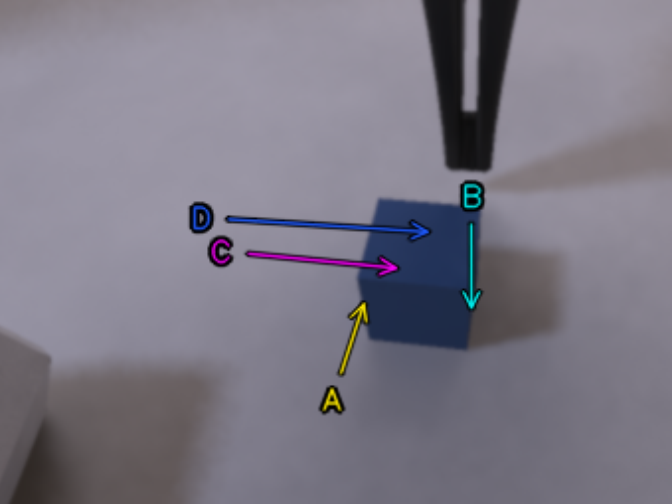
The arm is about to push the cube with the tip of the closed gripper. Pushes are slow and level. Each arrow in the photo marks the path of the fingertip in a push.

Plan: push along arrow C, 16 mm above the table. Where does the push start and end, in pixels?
From [248, 253] to [395, 268]

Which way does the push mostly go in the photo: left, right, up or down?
right

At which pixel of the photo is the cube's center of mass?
[423, 275]

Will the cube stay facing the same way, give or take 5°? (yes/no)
yes
